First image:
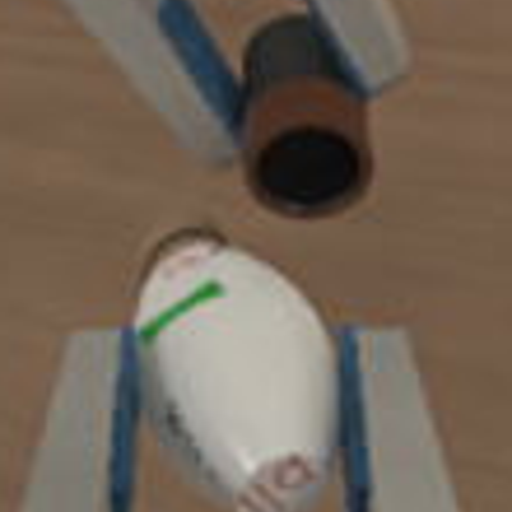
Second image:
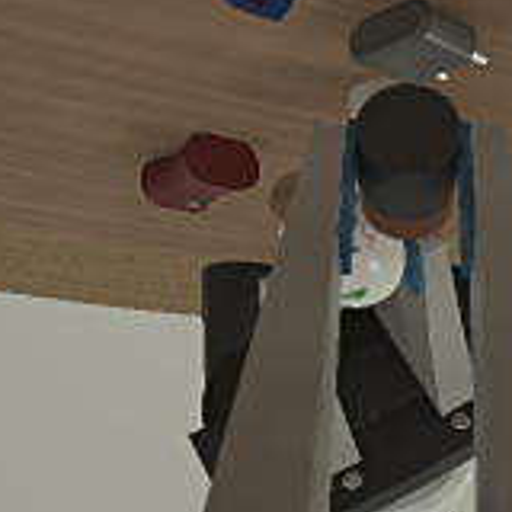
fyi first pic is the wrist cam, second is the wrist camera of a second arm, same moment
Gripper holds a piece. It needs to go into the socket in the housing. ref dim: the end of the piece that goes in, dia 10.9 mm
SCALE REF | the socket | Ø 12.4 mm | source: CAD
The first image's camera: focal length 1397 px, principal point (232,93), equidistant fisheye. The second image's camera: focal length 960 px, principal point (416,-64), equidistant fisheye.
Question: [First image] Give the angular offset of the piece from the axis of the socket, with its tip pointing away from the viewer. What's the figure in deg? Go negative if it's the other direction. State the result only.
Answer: +5

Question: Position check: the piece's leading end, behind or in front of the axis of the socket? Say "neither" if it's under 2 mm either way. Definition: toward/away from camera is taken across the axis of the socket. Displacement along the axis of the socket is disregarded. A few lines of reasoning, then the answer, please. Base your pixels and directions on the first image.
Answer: The first image: tip at (180,245), socket at (308,169)
The second image: tip at (296,196), socket at (407,198)
Let g be the gap along the axis, d the offset away from the first image's camera, and s the offset to the right in the first image
s ≈ -16.1 mm
In the first image it looks 8.3 mm out along the axis: 0.62 g + 0.79 d + 0.06 s = 8.3
In the second image it looks 0.2 mm out along the axis: 0.46 g - 0.76 d - 0.46 s = 0.2
Solving: g = 1.6 mm, d = 10.5 mm
So: Behind

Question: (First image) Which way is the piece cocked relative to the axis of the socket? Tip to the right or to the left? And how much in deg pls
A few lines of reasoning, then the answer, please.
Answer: Tip at (180,245)
30 mm back along its center line: (244,397)
If it were straight, that would be at (172,421)
The difference has a component of 71.9 px to the right
At about 9.09 px/mm, that's 71.9 / 9.09 = 7.9 mm
Its rear end leans asin(7.9 / 30) = 15° that way, so its tip points to the left
So: Left, 15°

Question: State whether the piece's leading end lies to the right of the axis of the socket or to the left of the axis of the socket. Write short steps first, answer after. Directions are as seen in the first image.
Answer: Tip at (180,245), socket at (308,169)
Gap along the axis ≈ 1.7 mm
Pushed straight in, it lands at (180,236)
Its miss has a component of 129.0 px to the left
Scale that way ≈ 8.0 px/mm
Offset = 129.0 / 8.0 = 16.1 mm
So: Left
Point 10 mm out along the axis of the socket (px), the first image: (312,222)
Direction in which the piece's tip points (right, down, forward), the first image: [-0.26, -0.47, 0.84]
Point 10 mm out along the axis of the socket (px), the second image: (406,223)
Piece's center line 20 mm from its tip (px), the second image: (334,237)
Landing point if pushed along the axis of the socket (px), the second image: (296,192)

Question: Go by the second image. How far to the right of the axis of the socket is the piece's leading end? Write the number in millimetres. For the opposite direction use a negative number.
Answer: -19.0

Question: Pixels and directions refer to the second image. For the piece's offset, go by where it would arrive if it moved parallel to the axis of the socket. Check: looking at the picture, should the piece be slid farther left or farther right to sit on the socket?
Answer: Farther right
